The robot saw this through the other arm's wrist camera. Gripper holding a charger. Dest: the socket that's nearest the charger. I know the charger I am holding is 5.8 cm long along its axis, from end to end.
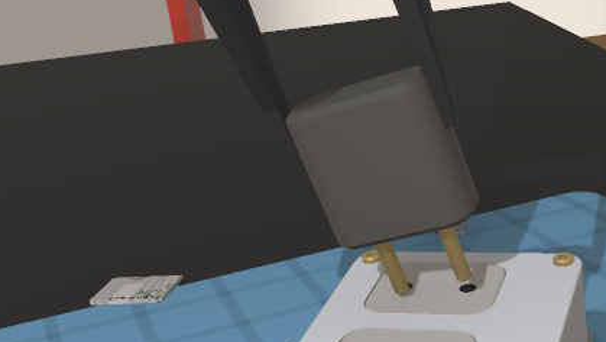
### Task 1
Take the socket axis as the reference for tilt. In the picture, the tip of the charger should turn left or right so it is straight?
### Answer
left
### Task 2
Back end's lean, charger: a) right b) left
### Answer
b
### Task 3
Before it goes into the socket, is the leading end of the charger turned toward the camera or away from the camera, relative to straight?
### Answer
toward
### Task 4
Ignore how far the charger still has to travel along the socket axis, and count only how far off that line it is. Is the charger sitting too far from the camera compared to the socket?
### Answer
No
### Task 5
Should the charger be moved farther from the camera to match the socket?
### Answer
Yes
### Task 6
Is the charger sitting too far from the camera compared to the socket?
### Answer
No
